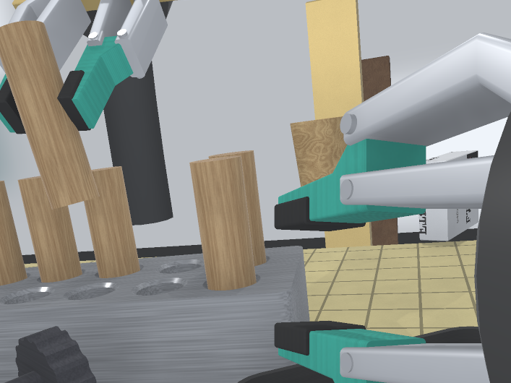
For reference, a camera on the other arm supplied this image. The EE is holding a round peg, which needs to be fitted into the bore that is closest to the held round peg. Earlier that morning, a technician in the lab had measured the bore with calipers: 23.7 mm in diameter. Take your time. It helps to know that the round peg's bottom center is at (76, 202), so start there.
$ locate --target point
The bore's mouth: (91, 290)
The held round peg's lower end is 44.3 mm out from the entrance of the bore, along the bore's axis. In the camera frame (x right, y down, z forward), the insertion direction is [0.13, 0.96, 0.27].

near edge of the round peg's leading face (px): (76, 203)
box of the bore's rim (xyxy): [67, 283, 115, 298]
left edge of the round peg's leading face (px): (52, 209)
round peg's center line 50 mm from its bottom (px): (41, 97)
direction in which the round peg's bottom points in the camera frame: [0.26, 0.94, 0.21]
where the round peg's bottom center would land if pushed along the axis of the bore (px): (94, 290)

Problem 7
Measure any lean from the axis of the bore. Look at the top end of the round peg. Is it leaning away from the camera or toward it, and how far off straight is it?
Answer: Away from the camera, 5 degrees

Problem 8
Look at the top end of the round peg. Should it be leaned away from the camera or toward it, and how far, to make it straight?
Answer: Toward the camera, 5 degrees

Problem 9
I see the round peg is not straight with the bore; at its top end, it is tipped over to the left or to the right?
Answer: It is tipped to the left.

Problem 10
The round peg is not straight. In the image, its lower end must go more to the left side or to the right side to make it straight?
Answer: left
